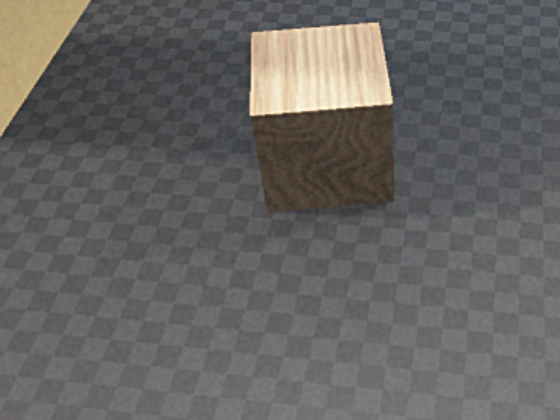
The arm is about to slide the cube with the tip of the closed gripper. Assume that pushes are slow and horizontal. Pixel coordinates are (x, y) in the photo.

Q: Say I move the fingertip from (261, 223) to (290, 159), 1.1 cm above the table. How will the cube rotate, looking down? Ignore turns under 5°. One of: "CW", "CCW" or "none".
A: CW
